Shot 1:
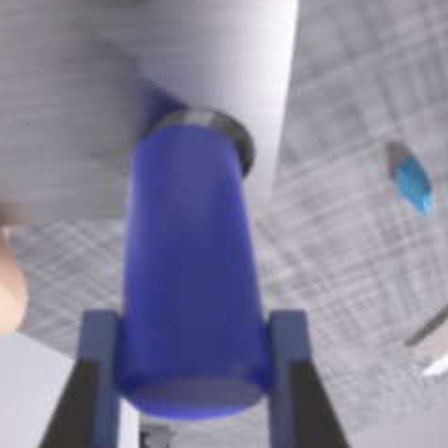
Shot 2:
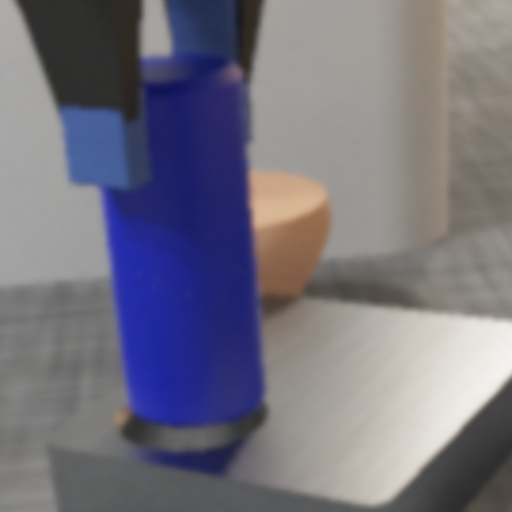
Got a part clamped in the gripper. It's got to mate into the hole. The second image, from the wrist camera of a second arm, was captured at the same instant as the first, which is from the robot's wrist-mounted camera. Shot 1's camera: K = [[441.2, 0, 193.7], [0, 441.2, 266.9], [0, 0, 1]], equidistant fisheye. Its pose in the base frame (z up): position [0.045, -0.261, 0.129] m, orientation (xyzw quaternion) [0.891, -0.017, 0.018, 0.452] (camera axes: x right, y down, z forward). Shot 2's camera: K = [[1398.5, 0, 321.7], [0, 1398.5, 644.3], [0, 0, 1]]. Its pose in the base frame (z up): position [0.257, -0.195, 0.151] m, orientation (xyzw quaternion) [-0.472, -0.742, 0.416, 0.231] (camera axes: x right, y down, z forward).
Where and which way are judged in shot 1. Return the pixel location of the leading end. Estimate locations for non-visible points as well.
(184, 162)

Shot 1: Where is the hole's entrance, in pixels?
(196, 157)

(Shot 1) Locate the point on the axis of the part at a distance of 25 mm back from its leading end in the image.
(188, 237)

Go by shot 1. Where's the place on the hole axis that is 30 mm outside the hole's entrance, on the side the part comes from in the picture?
(204, 250)

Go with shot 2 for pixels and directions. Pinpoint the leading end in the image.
(198, 403)

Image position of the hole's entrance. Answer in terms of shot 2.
(191, 416)

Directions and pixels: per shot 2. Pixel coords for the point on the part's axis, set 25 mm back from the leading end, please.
(185, 276)

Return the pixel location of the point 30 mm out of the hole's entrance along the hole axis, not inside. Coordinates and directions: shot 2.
(174, 262)

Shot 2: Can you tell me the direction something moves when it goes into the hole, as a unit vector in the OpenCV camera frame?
[0.05, 0.84, 0.55]

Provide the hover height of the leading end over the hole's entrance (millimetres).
1.3

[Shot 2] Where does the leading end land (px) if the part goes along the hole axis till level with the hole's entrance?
(198, 410)

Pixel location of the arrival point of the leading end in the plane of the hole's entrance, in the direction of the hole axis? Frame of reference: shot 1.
(184, 158)
